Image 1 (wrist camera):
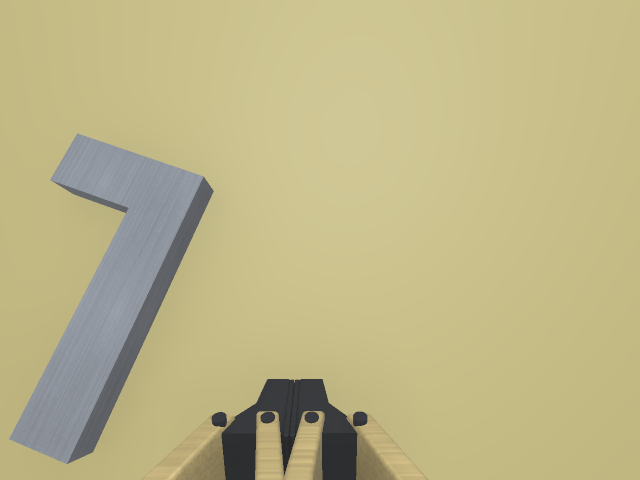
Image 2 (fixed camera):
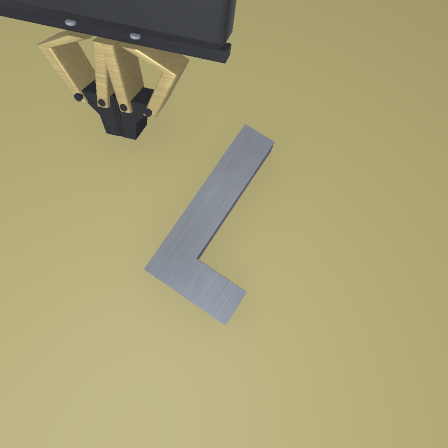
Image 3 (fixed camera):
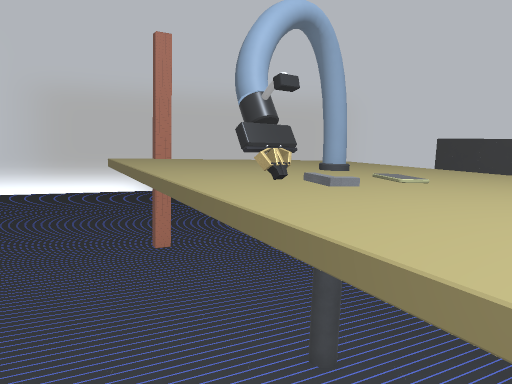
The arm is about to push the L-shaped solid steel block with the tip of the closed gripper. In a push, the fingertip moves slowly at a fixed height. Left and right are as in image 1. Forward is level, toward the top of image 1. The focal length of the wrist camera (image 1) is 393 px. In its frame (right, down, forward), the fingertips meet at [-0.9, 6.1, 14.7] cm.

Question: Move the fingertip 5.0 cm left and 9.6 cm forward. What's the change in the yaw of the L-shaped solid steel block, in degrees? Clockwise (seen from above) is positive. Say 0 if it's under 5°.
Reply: -19

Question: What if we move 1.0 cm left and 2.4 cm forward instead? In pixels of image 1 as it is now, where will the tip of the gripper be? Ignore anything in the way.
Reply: [270, 336]

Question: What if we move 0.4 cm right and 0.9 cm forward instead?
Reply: [306, 376]

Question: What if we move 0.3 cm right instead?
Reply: [303, 402]
